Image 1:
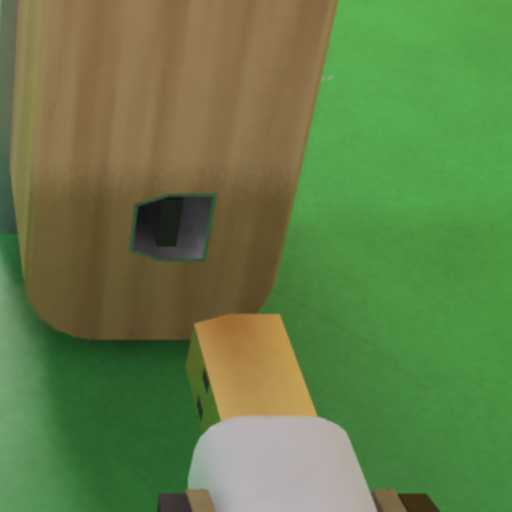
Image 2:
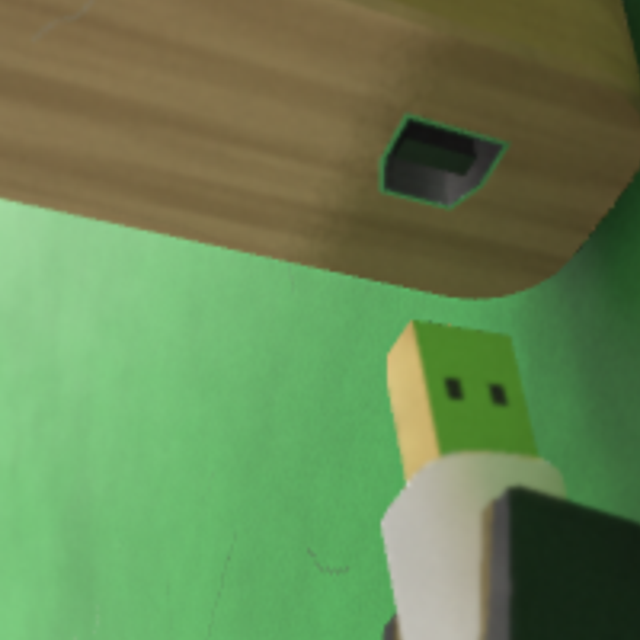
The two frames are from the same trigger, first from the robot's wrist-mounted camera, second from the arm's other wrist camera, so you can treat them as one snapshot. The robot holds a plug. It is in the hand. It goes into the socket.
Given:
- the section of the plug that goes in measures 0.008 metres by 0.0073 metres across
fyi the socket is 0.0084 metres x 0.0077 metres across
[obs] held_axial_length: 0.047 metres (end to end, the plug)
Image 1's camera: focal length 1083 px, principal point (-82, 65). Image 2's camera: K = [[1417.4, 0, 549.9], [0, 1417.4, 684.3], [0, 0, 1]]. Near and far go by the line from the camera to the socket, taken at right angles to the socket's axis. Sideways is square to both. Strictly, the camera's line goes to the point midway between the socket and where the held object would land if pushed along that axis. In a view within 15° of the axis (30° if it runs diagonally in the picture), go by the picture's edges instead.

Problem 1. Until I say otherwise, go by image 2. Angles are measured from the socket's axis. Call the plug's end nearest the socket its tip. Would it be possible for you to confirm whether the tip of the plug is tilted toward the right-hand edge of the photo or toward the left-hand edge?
It is tilted toward the left-hand edge.
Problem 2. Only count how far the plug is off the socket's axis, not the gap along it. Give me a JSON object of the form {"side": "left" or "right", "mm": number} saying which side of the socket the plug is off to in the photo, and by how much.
{"side": "left", "mm": 2.0}
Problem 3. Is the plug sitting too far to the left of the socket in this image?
Yes
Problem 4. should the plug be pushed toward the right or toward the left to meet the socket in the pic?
toward the right
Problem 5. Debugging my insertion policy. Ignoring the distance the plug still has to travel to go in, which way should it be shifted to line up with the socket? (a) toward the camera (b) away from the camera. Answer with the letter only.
b
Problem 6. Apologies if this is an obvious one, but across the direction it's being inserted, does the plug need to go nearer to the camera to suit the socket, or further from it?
further
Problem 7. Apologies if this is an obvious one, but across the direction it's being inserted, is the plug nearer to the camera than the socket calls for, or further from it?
nearer
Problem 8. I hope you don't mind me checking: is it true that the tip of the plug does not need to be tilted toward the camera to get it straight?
Yes
